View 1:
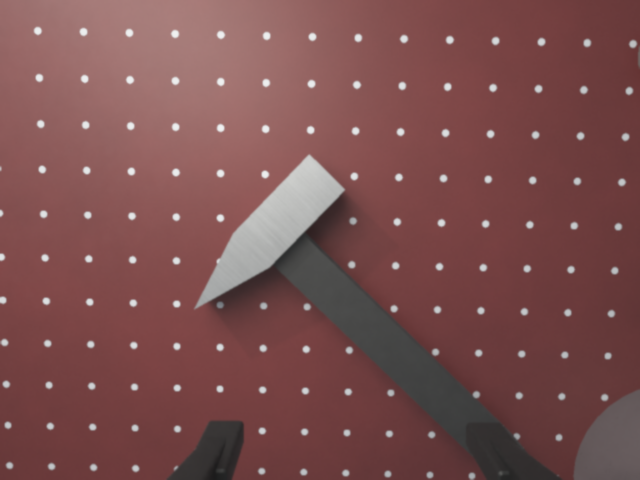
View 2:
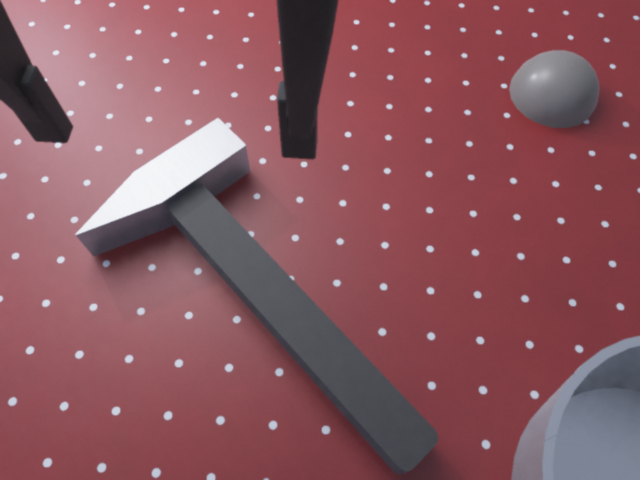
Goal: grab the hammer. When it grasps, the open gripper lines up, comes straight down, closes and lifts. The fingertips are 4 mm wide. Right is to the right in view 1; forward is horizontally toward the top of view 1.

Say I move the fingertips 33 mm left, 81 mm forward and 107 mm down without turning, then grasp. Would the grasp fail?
Yes.

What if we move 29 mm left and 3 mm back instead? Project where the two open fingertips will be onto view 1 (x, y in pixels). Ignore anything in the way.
(143, 440) and (364, 442)

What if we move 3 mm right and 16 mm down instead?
(260, 406) and (457, 408)
